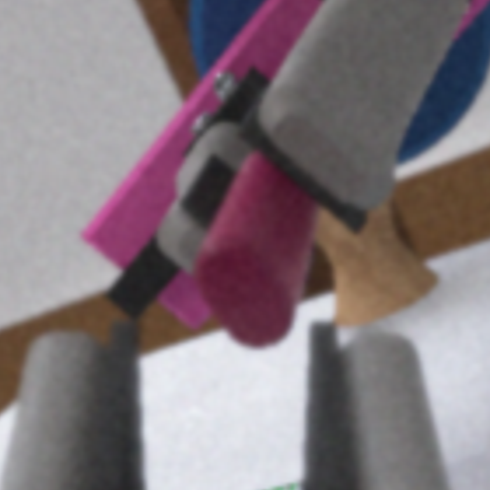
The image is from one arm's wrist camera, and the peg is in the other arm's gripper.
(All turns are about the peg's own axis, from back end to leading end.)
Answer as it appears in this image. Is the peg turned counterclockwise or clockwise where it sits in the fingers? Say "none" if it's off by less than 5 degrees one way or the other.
clockwise
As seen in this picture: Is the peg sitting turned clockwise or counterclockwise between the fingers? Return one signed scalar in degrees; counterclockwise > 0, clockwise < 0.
-19
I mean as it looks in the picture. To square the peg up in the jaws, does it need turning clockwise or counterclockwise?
counterclockwise
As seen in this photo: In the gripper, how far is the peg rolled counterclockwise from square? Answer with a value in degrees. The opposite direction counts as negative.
-19
